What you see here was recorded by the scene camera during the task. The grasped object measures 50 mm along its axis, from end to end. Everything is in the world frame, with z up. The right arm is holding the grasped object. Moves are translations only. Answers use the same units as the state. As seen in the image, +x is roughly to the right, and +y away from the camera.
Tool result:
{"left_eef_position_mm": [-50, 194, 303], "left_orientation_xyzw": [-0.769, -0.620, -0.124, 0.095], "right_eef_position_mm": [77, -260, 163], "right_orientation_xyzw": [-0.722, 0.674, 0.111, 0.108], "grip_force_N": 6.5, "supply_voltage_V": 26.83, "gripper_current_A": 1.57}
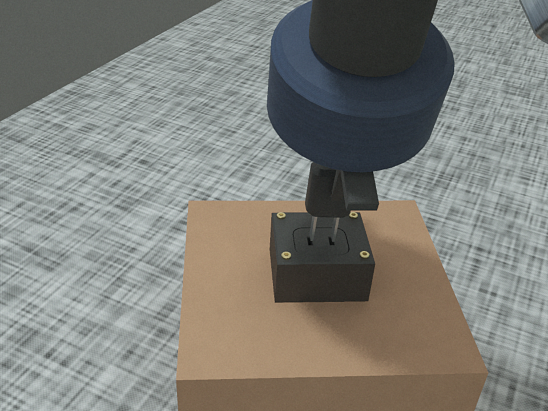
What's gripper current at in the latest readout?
1.57 A

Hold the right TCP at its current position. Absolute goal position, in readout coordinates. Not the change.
[77, -260, 163]

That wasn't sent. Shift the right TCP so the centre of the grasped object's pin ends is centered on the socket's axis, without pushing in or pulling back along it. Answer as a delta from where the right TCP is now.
[0, 1, 0]
